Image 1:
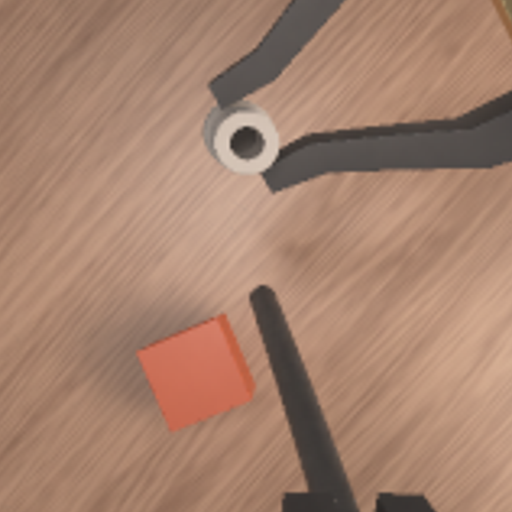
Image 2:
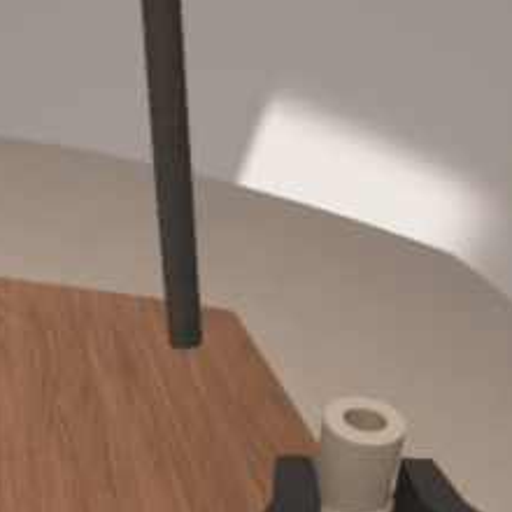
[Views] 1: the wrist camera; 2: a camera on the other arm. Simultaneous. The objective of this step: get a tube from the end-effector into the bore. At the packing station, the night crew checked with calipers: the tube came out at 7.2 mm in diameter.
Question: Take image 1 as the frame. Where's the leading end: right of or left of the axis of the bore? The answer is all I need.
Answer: right
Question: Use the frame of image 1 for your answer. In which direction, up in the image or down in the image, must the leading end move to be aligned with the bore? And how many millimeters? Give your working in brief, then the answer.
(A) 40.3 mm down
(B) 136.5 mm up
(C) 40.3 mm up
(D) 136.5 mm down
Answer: Leading end at (262, 298), bore at (247, 143)
Gap along the axis ≈ 7.1 mm
Pushed straight in, it lands at (259, 290)
Its miss has a component of 146.8 px down in the image
Scale that way ≈ 3.64 px/mm
Offset = 146.8 / 3.64 = 40.3 mm
Answer: C
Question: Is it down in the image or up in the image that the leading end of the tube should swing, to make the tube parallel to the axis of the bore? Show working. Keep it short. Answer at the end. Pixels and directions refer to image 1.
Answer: Leading end at (262, 298)
50 mm back along its center line: (293, 382)
If it were straight, that would be at (289, 368)
The difference has a component of 14.6 px down in the image
At about 4.38 px/mm, that's 14.6 / 4.38 = 3.3 mm
Its tail end leans asin(3.3 / 50) = 4° that way, so its leading end points up in the image
Answer: down
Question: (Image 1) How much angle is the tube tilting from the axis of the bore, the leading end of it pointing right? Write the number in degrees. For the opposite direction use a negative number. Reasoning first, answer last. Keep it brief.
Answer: Leading end at (262, 298)
50 mm back along its center line: (293, 382)
If it were straight, that would be at (289, 368)
The difference has a component of 5.4 px right
At about 4.64 px/mm, that's 5.4 / 4.64 = 1.2 mm
Its tail end leans asin(1.2 / 50) = 1° that way, so its leading end points left
Answer: -1
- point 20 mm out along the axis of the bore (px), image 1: (255, 152)
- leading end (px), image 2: (185, 342)
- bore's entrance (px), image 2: (365, 418)
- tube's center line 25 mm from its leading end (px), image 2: (177, 229)
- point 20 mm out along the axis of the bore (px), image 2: (381, 328)
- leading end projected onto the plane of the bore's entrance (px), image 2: (185, 371)
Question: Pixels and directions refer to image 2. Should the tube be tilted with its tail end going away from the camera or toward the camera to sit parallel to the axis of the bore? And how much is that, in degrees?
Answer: 0°
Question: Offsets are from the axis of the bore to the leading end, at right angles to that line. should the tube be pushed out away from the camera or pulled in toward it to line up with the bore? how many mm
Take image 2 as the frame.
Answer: pulled in toward the camera, 12.8 mm
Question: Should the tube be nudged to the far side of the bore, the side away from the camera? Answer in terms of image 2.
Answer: No
